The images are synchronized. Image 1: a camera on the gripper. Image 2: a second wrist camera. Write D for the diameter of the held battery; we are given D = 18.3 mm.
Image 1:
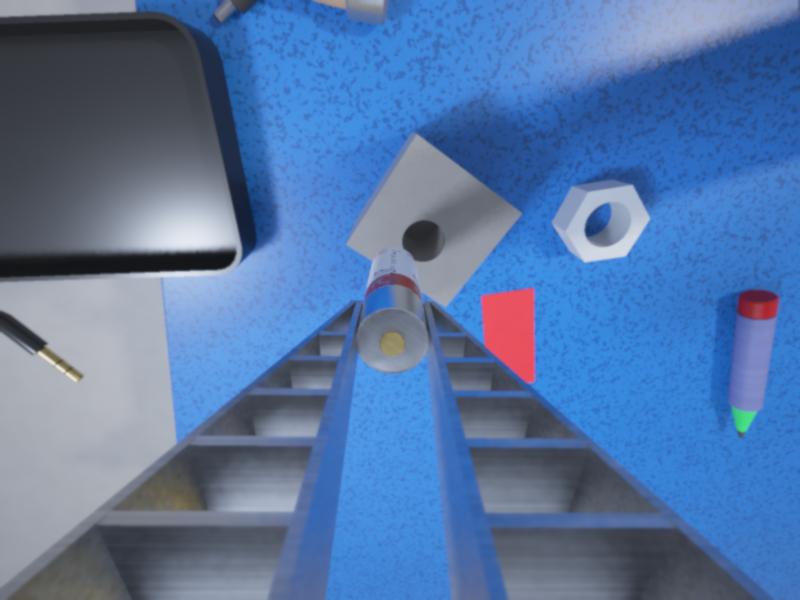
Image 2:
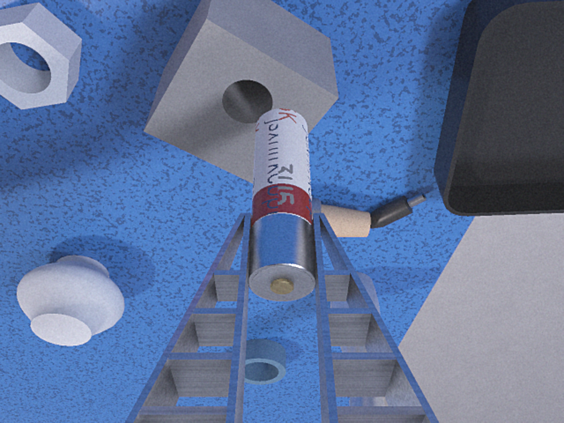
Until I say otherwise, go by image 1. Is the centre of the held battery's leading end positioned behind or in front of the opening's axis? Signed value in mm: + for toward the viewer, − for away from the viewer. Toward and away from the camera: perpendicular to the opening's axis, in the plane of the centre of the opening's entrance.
-2.8
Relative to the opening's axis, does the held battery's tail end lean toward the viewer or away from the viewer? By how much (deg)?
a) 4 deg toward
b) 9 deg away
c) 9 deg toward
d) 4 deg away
a
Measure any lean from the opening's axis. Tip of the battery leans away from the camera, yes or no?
Yes
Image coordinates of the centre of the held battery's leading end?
(394, 269)
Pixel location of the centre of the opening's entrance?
(423, 241)
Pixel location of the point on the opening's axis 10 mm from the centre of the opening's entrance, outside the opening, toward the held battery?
(424, 248)
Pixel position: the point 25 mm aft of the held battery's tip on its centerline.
(393, 289)
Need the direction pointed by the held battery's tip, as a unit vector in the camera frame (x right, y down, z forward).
[-0.01, -0.36, 0.93]
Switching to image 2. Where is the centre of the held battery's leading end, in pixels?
(281, 128)
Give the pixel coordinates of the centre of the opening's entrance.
(247, 102)
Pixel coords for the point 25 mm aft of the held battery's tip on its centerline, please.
(281, 179)
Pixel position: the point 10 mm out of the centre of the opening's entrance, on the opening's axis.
(246, 116)
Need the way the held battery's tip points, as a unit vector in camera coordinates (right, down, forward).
[0.00, -0.75, 0.66]
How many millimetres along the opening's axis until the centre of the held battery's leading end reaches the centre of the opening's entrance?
24.3 mm
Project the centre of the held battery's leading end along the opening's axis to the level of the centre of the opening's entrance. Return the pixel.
(281, 92)
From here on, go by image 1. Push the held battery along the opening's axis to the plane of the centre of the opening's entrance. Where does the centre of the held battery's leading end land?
(394, 250)
